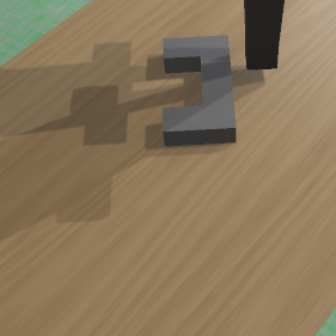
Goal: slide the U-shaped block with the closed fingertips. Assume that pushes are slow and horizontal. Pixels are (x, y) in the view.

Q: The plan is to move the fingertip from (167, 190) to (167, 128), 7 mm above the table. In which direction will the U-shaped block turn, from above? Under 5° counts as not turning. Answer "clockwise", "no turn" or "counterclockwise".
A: clockwise
